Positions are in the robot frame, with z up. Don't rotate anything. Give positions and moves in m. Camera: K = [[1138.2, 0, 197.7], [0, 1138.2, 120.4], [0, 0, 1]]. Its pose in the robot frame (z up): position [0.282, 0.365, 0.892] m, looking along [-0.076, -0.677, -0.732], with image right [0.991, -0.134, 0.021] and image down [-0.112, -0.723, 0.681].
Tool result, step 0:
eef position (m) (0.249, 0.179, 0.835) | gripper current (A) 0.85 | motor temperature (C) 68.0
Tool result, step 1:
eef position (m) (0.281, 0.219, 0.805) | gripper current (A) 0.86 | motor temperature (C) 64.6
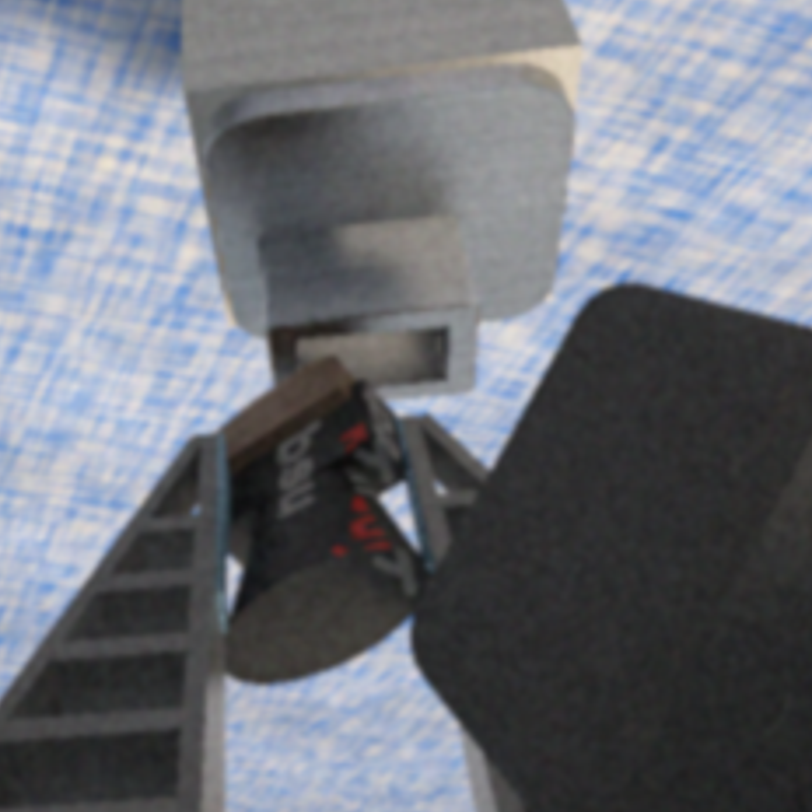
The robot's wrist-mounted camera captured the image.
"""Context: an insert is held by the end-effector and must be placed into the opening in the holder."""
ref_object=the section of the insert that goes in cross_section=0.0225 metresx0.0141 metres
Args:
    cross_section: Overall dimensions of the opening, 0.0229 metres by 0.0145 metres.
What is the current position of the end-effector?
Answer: (0.281, 0.219, 0.805)
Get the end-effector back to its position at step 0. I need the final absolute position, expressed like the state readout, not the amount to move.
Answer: (0.249, 0.179, 0.835)
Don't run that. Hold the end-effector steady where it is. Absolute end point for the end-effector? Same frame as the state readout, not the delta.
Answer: (0.281, 0.219, 0.805)
